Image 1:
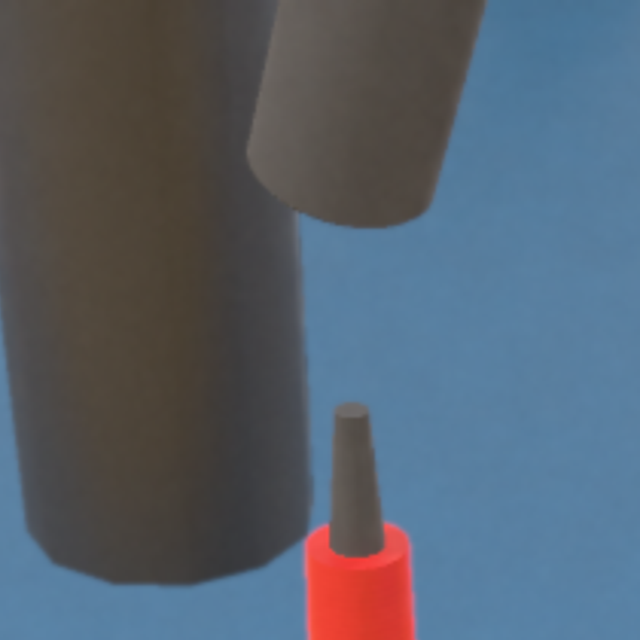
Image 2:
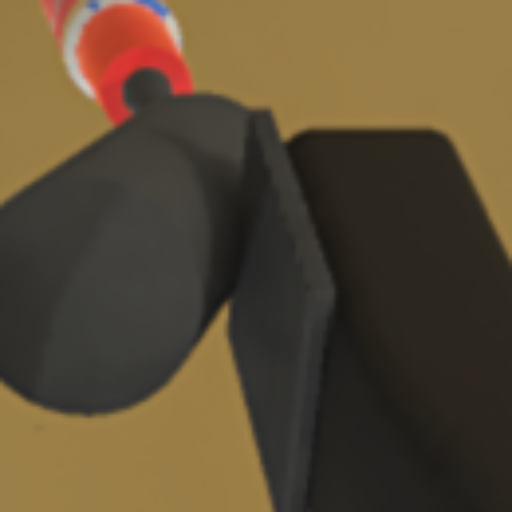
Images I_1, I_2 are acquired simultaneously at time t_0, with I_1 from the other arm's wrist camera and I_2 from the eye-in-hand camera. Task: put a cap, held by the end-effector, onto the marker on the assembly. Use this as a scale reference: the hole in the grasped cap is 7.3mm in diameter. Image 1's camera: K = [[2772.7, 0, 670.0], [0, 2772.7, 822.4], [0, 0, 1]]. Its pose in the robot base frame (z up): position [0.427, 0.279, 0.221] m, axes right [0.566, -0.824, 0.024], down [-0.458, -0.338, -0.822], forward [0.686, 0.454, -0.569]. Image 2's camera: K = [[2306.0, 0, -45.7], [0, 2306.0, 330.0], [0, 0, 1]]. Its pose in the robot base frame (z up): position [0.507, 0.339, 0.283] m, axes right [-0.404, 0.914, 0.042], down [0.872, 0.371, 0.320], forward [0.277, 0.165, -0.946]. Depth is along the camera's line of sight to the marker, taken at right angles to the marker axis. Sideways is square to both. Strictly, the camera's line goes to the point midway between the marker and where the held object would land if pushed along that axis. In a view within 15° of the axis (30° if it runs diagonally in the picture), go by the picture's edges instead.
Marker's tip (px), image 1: (351, 410)
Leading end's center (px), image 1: (340, 175)
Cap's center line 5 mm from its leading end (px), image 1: (361, 90)
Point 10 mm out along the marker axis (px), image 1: (343, 232)
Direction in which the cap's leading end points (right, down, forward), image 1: [-0.29, 0.69, 0.67]
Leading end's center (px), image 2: (196, 183)
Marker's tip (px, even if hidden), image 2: (164, 123)
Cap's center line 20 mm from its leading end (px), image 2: (127, 251)
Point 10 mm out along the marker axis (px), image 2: (188, 168)
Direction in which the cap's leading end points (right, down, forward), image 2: [0.25, -0.21, 0.95]
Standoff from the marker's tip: 13.0 mm
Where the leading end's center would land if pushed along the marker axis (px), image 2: (164, 124)
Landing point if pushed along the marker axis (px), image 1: (351, 409)
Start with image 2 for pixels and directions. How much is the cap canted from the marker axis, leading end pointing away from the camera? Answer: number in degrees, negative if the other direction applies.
14
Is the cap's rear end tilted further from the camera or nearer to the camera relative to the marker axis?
Nearer
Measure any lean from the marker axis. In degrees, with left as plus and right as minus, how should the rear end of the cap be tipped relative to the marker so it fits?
-11°
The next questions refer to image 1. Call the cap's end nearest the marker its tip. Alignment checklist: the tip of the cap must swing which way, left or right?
right
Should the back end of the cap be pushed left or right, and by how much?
Left, 14°
